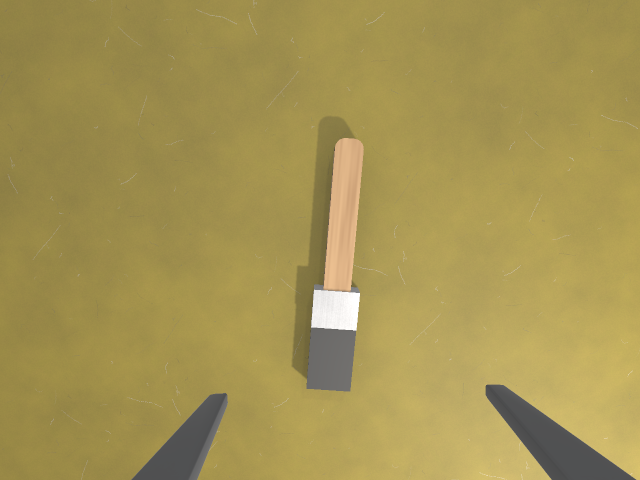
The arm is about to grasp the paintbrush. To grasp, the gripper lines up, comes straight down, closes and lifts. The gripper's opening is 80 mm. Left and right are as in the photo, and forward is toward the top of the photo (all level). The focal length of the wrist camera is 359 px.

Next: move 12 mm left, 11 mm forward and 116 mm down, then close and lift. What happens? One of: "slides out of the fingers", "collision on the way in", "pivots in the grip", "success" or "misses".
misses
